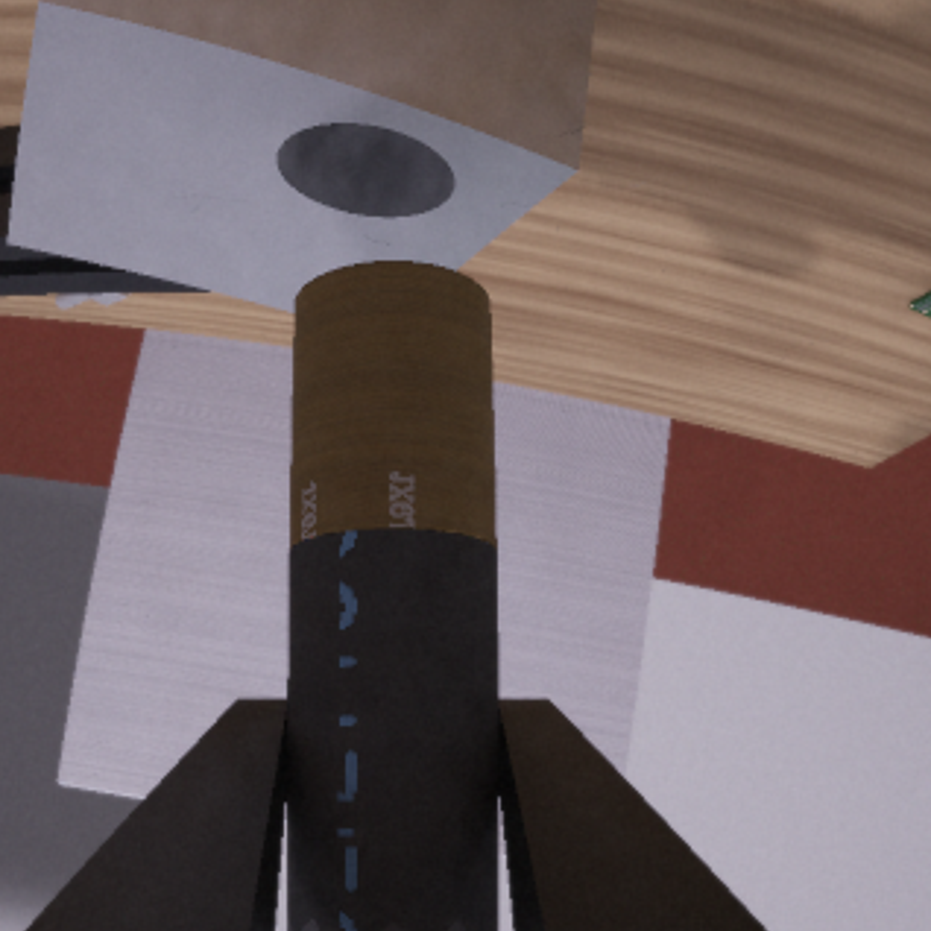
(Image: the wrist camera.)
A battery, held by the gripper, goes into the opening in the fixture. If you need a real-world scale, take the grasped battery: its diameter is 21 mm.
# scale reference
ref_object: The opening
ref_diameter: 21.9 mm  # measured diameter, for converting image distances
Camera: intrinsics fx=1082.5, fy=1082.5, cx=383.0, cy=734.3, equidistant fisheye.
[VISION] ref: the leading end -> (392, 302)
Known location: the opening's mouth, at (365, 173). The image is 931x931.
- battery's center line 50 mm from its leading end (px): (393, 772)
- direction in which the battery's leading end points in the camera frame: [0.00, -1.00, 0.05]
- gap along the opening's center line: 21.2 mm
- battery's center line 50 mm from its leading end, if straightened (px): (313, 765)
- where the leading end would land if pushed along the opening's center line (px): (421, 143)
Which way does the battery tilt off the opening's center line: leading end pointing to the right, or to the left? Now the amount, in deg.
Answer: left, 9°
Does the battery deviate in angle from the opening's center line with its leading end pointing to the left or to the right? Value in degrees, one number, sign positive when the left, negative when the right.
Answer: 9
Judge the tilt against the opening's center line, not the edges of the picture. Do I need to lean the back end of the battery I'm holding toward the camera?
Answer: No.
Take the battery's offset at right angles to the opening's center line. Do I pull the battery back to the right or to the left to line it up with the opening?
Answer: left
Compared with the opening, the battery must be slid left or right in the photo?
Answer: Left
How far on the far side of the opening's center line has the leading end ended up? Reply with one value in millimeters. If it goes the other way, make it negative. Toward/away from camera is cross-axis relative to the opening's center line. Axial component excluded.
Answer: -8.9
